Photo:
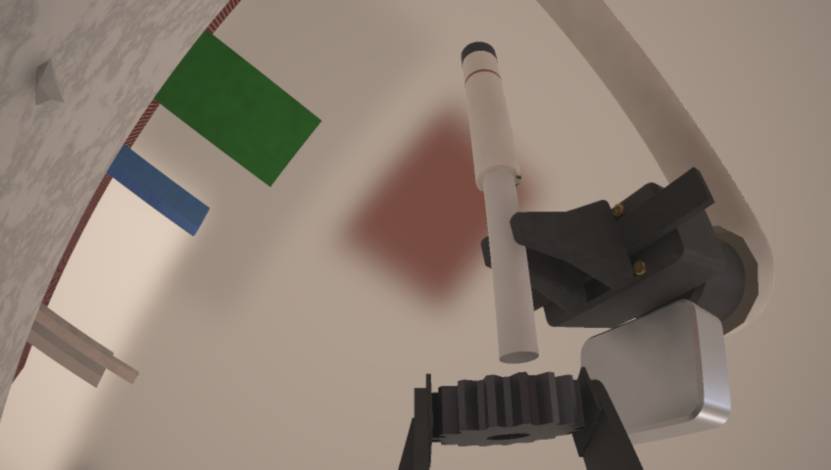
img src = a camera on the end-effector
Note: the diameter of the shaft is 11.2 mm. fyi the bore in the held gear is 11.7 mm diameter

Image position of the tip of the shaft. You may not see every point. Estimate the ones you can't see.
(519, 357)
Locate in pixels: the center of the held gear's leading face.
(505, 392)
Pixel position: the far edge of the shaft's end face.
(519, 363)
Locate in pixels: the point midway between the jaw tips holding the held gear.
(503, 396)
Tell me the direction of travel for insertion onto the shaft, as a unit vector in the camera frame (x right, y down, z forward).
[0.01, -0.83, 0.56]
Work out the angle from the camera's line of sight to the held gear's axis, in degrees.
77
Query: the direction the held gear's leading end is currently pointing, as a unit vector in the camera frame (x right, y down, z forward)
[0.00, -0.83, 0.56]
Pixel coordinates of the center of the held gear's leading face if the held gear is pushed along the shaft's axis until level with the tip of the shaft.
(502, 358)
